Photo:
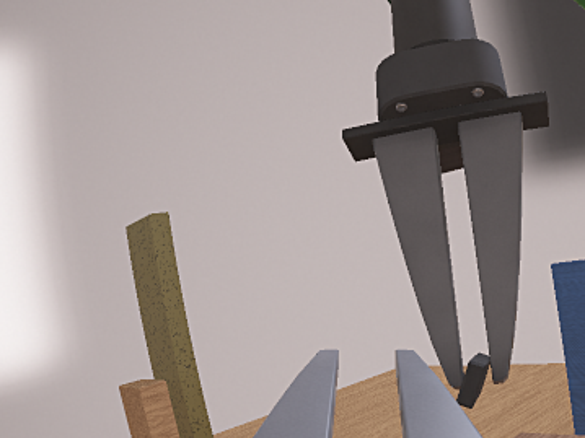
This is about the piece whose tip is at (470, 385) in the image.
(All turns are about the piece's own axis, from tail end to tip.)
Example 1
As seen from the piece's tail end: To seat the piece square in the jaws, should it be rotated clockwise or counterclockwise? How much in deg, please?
Clockwise, 27 deg
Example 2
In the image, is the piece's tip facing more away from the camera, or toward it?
Toward
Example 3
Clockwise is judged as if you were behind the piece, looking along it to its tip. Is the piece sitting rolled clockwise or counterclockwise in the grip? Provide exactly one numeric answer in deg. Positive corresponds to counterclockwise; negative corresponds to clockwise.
27
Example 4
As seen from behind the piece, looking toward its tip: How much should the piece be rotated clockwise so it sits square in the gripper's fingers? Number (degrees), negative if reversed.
27
